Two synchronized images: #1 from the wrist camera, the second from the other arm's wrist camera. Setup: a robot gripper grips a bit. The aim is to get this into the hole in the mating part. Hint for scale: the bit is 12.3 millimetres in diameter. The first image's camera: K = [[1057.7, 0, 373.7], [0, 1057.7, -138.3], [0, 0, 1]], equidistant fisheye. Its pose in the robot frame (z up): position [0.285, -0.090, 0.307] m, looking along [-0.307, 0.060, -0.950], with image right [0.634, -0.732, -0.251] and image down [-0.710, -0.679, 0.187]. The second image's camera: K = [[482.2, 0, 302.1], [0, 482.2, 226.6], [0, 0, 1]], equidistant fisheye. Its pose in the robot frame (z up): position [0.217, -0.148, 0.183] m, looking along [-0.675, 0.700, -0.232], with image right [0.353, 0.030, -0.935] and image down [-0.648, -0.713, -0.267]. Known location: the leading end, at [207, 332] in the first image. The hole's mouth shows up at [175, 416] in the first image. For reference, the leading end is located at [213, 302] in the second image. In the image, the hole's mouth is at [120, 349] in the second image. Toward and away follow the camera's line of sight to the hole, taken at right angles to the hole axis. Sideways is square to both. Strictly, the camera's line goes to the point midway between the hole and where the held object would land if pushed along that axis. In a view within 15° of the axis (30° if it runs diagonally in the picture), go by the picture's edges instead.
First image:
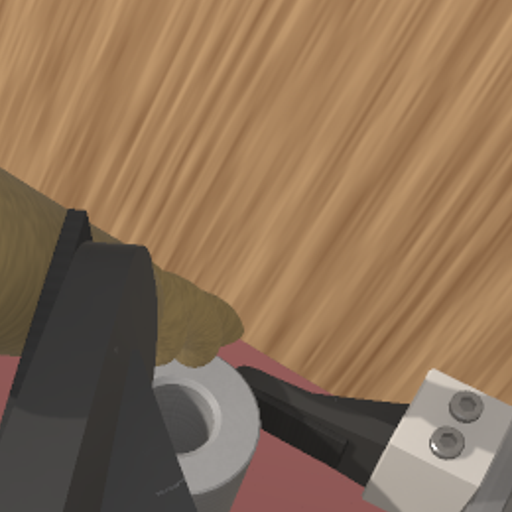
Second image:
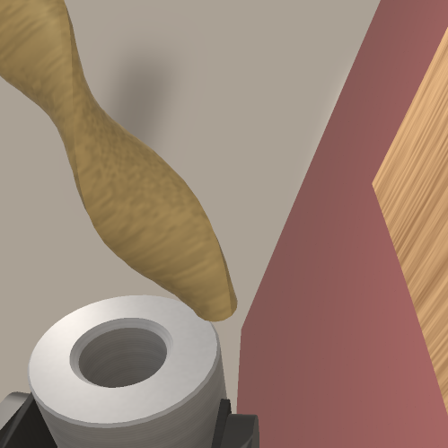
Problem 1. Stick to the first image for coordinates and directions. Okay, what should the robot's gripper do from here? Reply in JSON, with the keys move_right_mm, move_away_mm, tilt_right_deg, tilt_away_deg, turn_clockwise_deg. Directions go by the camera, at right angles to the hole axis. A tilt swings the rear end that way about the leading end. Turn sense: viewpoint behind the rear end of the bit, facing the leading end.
{"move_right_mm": -1.8, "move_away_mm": -13.5, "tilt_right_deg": 8, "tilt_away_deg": 28, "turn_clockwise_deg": 0}
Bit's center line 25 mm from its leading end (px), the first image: [182, 325]
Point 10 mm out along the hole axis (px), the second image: [105, 289]
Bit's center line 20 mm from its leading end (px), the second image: [120, 177]
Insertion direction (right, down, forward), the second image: [-0.01, 0.90, 0.44]
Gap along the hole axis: 7 mm
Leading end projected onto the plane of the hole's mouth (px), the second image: [217, 340]
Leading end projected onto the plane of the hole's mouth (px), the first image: [203, 349]
